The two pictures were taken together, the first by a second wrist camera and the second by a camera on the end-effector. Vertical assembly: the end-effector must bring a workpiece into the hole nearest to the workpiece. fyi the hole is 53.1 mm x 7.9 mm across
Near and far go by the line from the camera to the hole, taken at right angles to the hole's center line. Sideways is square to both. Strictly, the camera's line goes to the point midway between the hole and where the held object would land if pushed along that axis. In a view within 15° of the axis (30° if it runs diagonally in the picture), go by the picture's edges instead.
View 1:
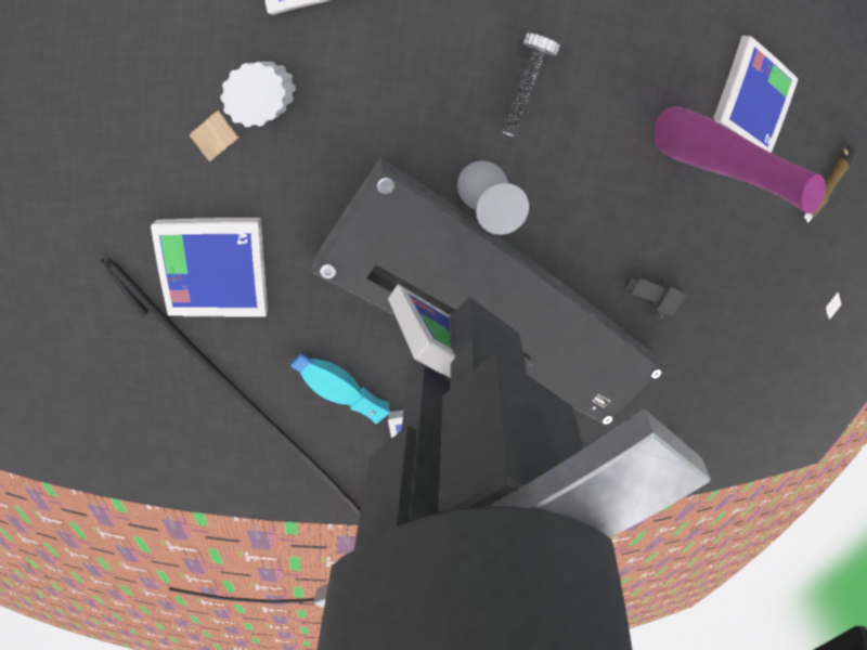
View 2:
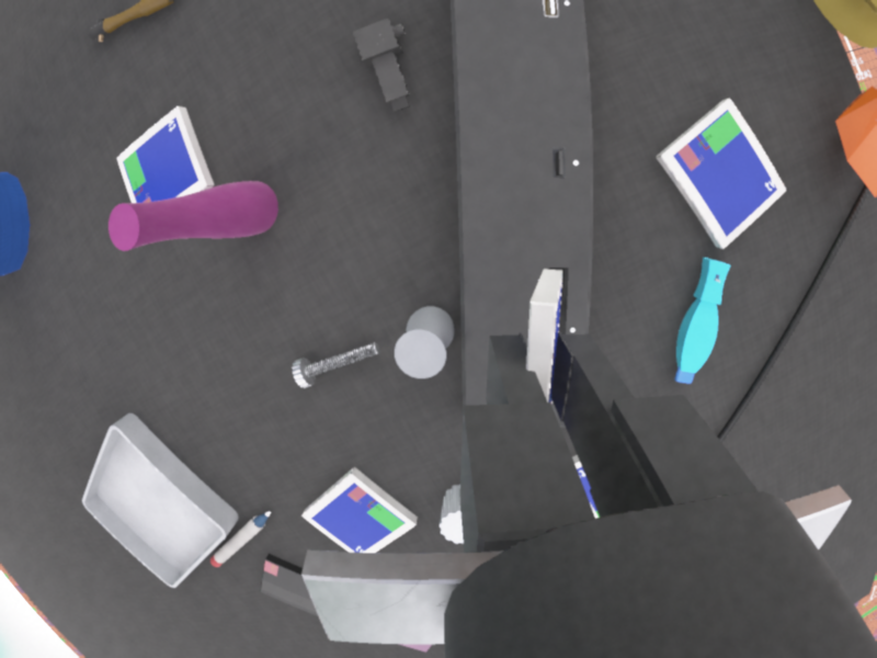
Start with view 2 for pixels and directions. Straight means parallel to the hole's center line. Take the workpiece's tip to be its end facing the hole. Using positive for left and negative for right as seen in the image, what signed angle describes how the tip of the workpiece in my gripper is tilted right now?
-10°
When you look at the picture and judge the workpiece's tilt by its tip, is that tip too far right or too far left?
The tip is too far right.
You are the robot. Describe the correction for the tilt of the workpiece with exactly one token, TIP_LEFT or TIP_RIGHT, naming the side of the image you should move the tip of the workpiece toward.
TIP_LEFT
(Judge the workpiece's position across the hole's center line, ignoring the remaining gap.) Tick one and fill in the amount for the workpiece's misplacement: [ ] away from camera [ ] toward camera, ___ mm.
Toward camera, 6.3 mm
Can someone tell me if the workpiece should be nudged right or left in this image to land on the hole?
It should be nudged right.
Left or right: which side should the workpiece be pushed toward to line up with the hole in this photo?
right
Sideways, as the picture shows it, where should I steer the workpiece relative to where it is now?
Further right
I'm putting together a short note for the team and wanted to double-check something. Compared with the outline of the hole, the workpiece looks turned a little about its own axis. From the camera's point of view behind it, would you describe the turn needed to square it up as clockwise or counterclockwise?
Counterclockwise
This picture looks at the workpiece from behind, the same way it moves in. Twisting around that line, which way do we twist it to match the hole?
Counterclockwise.
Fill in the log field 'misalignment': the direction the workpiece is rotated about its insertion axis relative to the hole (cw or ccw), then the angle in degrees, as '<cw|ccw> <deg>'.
cw 2
